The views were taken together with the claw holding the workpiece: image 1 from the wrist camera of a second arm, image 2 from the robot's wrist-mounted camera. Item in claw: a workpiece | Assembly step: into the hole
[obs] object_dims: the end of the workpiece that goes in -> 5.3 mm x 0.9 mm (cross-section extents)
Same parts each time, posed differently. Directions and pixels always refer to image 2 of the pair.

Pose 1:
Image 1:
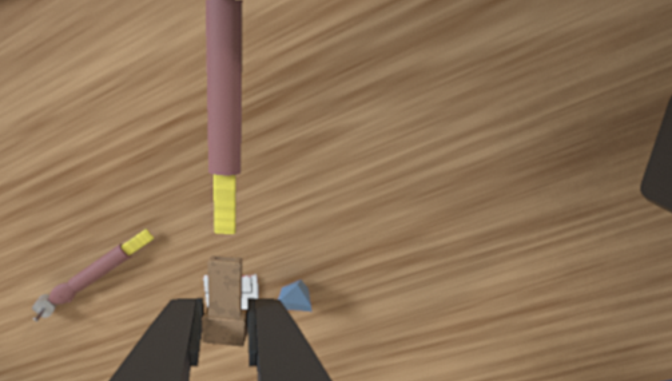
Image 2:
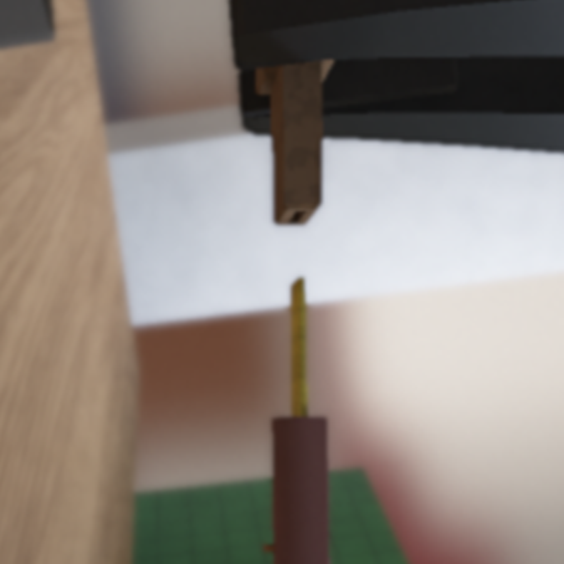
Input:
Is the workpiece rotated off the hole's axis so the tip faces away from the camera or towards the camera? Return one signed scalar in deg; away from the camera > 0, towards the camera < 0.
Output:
0

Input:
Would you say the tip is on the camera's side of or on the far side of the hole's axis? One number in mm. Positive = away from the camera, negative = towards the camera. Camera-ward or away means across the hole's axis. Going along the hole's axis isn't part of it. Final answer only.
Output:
0.0

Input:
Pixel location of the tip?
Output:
[297, 280]

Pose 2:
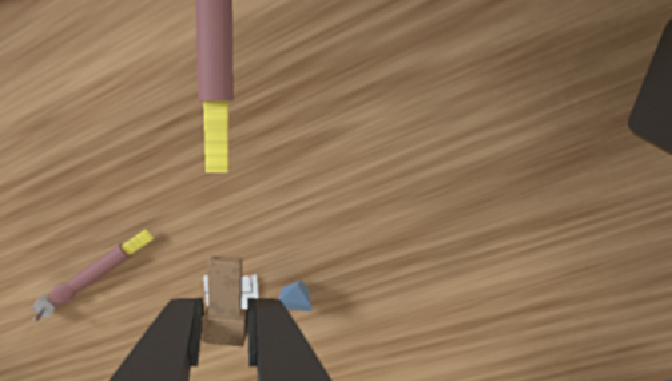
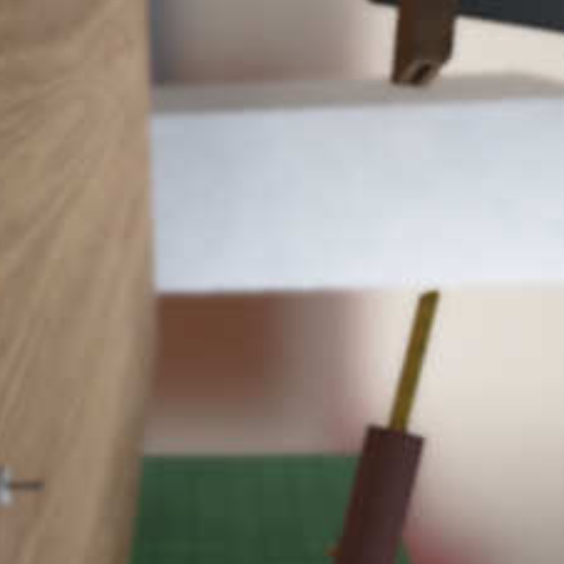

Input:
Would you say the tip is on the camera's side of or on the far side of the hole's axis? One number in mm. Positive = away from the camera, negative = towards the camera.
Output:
+1.9

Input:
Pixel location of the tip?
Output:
[430, 292]

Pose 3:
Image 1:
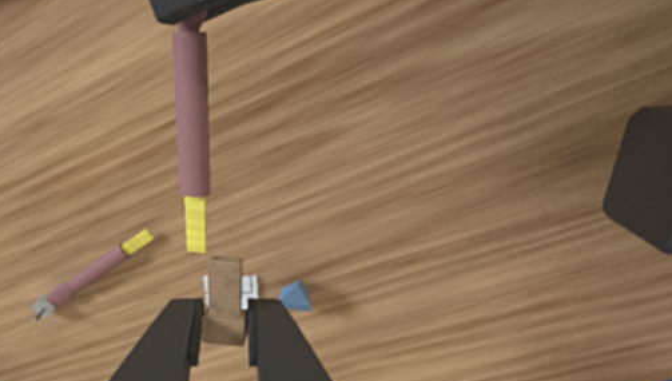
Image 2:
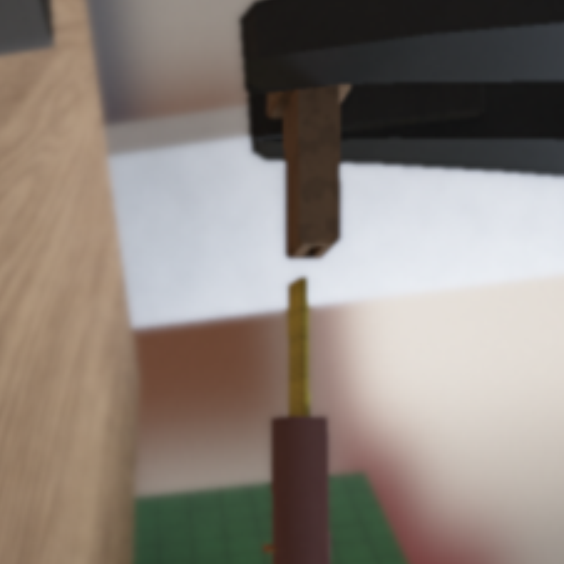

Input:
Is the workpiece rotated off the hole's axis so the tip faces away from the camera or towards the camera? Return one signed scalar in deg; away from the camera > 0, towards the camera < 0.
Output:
0

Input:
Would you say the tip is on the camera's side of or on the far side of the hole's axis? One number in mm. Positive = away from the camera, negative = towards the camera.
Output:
+7.1

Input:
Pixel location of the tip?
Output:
[297, 280]
